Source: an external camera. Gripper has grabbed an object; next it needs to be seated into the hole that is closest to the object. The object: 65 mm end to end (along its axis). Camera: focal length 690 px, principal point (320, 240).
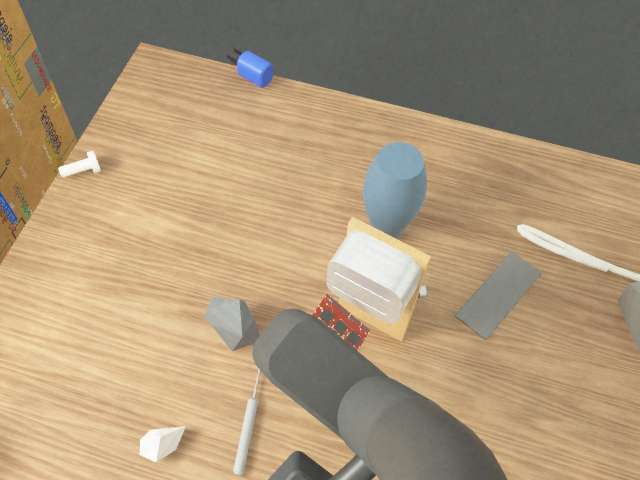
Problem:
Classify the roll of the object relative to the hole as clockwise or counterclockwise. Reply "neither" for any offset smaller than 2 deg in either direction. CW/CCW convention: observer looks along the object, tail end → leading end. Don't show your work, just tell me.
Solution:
Clockwise
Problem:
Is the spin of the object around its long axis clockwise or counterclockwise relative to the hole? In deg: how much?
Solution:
28 deg clockwise
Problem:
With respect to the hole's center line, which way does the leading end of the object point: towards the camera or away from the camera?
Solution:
Towards
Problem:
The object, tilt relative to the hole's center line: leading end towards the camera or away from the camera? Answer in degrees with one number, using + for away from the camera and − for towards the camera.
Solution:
-5
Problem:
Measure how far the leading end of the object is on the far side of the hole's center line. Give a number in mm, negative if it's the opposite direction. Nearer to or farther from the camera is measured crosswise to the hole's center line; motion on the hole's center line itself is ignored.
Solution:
0.0
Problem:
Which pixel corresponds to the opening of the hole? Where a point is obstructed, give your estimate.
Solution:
(358, 300)
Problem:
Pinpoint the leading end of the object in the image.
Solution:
(348, 312)
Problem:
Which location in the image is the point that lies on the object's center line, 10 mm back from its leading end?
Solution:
(341, 322)
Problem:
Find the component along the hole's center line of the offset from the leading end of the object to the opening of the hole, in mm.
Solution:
13.2
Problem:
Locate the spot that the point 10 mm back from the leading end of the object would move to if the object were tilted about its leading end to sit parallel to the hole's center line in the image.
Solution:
(342, 322)
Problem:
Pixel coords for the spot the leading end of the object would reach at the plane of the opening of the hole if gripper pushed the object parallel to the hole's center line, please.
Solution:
(357, 299)
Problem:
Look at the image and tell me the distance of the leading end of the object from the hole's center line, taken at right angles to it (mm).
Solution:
1.4
